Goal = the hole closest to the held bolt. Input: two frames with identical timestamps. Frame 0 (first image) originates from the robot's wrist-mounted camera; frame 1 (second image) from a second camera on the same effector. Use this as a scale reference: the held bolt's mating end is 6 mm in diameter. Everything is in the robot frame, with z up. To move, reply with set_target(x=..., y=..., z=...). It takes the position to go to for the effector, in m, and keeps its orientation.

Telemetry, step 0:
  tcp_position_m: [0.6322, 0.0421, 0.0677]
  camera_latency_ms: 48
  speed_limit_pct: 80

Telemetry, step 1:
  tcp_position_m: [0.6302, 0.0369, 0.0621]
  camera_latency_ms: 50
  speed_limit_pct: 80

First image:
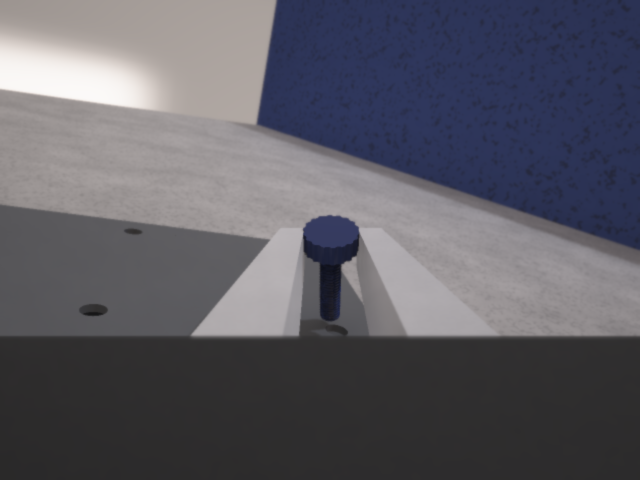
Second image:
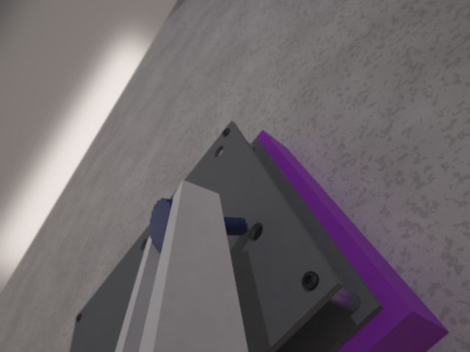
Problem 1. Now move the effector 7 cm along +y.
set_target(x=0.6302, y=0.1069, z=0.0621)
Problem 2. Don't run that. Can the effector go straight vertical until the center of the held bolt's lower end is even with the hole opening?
set_target(x=0.6302, y=0.0369, z=0.0590)
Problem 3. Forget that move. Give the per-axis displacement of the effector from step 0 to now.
[-0.0020, -0.0052, -0.0056]
